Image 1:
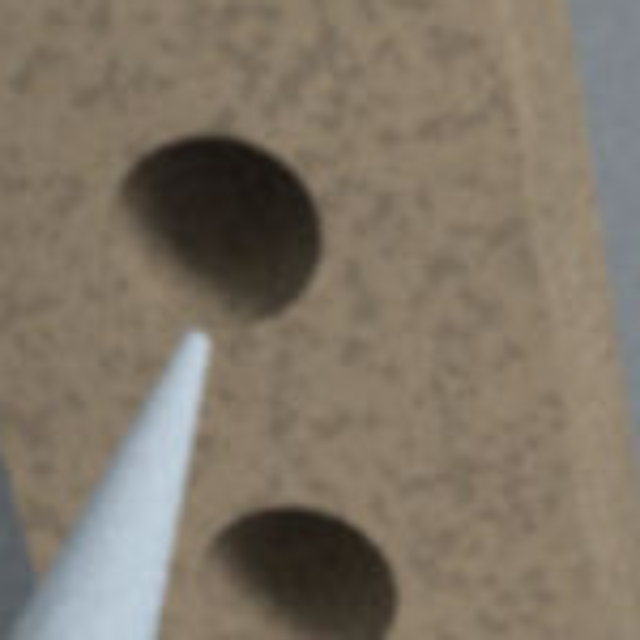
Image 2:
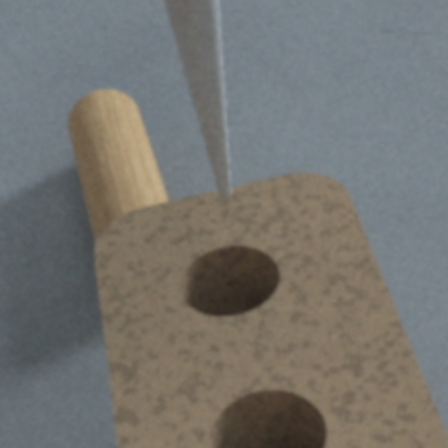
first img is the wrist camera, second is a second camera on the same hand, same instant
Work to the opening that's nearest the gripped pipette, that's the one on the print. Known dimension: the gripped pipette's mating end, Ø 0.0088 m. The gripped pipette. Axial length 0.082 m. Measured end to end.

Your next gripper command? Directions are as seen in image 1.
It's lined up and straight, so slide it straight in.
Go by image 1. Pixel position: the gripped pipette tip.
[195, 343]
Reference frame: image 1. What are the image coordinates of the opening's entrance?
[214, 234]
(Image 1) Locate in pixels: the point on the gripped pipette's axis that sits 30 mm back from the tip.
[91, 622]
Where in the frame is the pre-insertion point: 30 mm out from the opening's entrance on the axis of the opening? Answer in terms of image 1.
[126, 460]
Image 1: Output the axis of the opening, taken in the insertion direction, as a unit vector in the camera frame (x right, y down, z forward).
[0.27, -0.49, 0.83]
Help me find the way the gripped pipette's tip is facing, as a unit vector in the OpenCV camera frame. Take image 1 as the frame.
[0.27, -0.49, 0.83]
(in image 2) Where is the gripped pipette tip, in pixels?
[224, 192]
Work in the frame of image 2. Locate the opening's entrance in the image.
[229, 280]
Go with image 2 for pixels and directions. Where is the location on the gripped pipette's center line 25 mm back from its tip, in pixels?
[195, 23]
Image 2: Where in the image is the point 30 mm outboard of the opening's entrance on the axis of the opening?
[197, 106]
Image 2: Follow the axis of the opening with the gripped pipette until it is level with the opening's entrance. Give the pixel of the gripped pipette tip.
[239, 278]
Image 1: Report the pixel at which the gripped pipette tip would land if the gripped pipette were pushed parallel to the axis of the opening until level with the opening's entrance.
[236, 232]
